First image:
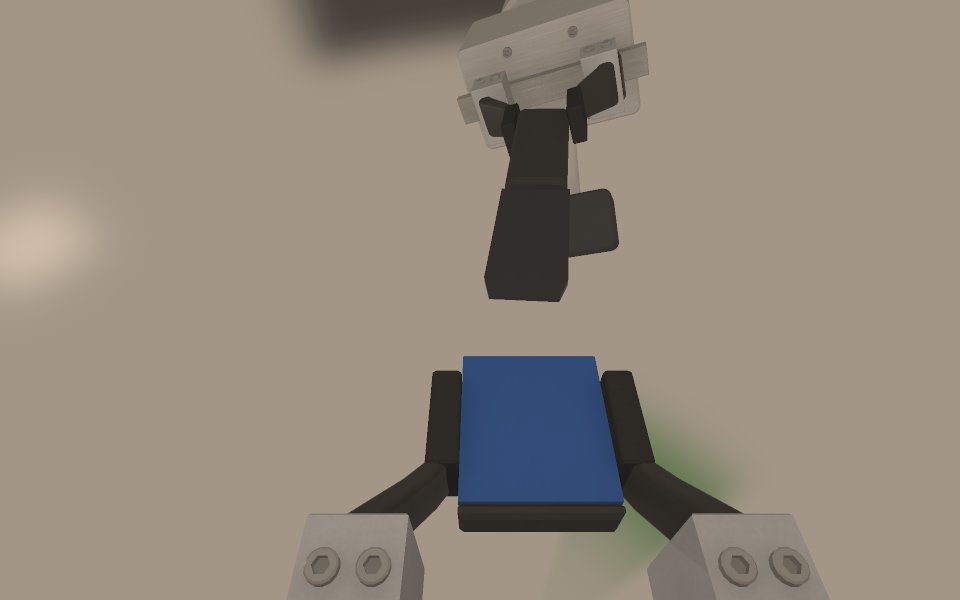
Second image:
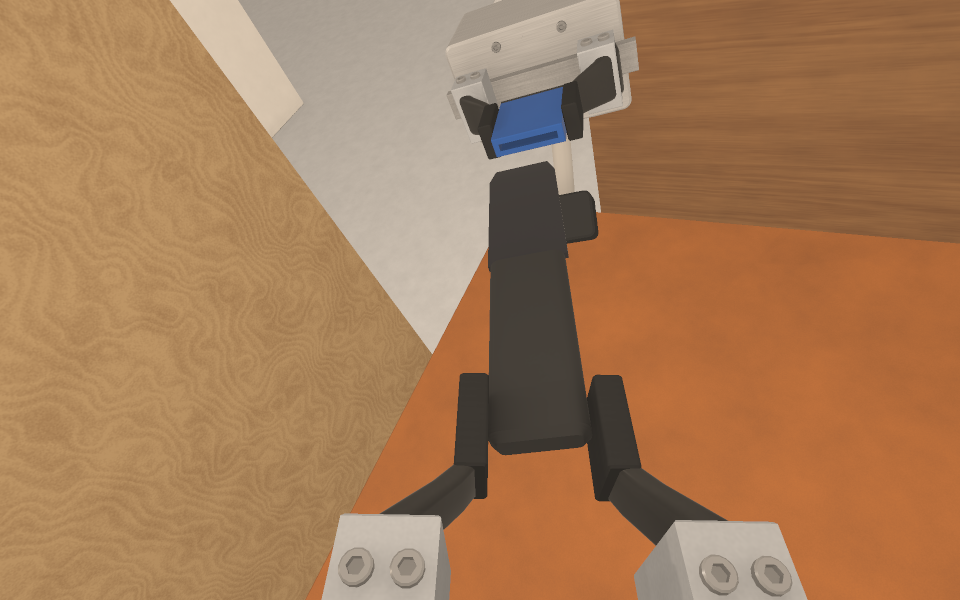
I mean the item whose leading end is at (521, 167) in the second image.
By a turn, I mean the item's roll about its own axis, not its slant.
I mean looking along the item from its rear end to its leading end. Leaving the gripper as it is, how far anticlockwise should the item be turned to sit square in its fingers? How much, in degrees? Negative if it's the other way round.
-15
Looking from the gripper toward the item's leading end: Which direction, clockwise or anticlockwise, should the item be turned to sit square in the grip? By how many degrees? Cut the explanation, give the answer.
clockwise, 15 degrees
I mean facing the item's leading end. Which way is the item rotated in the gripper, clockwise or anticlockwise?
clockwise
